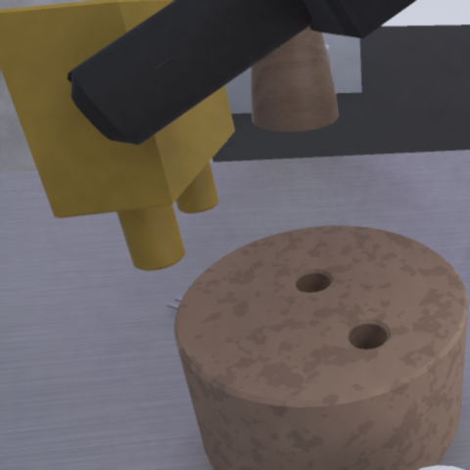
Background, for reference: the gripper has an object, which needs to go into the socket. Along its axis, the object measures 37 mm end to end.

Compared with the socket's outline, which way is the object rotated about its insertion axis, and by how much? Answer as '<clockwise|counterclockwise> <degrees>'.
clockwise 31

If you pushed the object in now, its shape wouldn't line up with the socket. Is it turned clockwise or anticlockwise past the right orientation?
It's turned clockwise past it.

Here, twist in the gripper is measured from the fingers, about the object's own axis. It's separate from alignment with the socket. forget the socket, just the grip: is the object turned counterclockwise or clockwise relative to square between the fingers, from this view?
clockwise

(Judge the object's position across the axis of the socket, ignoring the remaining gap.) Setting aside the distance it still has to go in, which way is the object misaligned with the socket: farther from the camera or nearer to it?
Nearer

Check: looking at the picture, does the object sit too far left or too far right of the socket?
Too far left

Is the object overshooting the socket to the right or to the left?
left

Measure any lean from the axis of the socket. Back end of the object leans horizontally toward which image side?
Left

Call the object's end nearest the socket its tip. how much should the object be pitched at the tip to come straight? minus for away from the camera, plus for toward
-9°

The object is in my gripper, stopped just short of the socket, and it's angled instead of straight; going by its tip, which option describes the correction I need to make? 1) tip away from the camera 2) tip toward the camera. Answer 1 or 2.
1

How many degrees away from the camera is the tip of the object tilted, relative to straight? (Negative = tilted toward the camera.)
-9°
